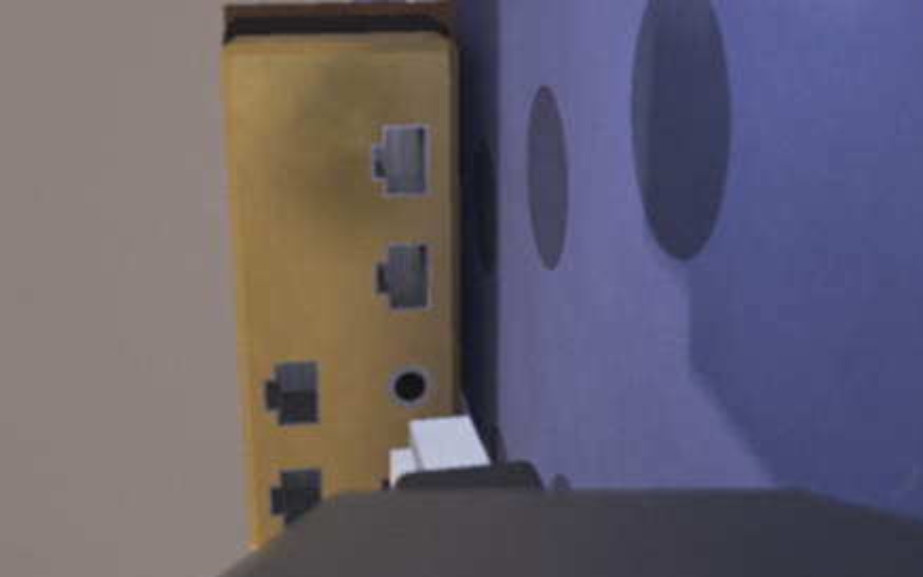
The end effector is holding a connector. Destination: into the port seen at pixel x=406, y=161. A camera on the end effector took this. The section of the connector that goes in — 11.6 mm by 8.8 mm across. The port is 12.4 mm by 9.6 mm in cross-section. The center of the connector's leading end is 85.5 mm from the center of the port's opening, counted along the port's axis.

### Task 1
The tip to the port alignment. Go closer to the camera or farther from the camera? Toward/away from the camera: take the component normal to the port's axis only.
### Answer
Closer
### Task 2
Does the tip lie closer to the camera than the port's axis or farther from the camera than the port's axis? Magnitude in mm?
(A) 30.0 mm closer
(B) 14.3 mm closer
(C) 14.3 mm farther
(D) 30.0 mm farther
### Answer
C
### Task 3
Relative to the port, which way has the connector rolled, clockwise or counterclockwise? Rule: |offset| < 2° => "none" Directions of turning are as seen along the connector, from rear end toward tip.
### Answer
none
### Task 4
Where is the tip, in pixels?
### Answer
(439,465)
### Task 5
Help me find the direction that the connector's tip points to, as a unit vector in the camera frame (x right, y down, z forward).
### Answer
[-0.18, -0.24, 0.96]
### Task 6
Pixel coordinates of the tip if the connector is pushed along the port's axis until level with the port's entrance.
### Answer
(382,246)
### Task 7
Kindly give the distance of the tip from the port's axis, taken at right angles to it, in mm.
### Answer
17.0
